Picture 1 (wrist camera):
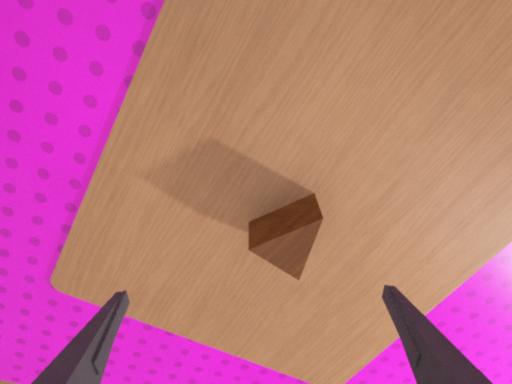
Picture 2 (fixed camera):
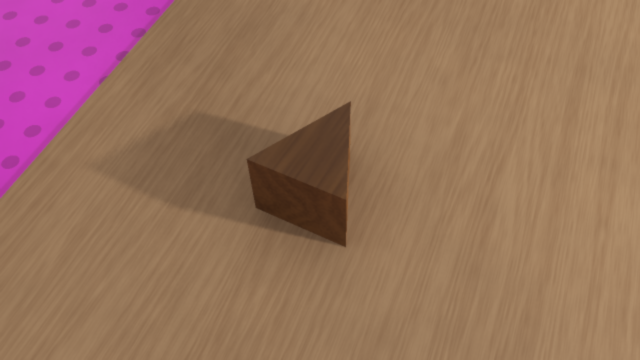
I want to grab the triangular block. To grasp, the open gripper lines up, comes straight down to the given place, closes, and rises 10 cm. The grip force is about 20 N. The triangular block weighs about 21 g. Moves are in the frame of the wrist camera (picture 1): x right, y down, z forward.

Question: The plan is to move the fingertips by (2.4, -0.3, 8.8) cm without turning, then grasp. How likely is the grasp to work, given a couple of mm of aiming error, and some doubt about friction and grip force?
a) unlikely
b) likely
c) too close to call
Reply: c

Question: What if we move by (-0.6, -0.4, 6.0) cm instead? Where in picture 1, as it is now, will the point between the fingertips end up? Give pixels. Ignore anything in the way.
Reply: (245, 255)

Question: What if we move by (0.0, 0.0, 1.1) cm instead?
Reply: (255, 285)

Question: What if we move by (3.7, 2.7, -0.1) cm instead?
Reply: (349, 362)

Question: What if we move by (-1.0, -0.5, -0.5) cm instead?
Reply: (228, 284)
